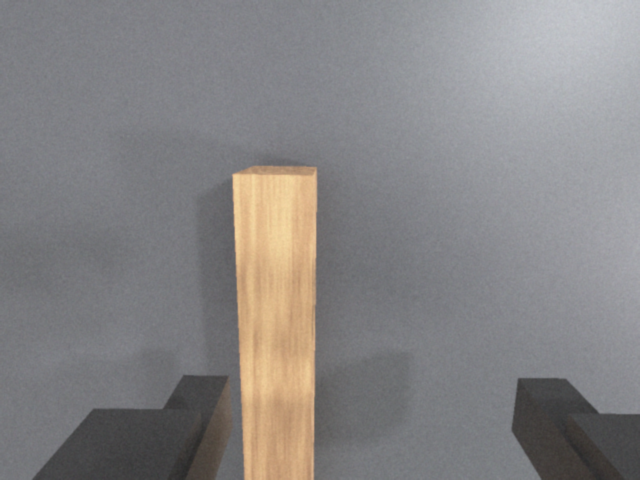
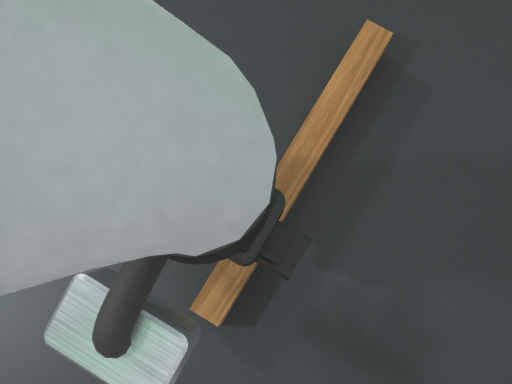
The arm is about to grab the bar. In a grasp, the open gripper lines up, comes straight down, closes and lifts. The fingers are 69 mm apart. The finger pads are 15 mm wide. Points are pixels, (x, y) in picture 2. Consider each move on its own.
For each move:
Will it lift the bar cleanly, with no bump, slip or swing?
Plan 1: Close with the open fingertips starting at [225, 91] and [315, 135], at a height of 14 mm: No
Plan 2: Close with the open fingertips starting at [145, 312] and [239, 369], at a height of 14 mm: No
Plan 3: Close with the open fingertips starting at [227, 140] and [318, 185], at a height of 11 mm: Yes
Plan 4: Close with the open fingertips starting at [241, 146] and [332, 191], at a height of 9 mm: Yes
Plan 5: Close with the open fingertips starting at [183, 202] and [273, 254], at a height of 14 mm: Yes
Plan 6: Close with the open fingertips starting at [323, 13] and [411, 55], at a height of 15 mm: Yes
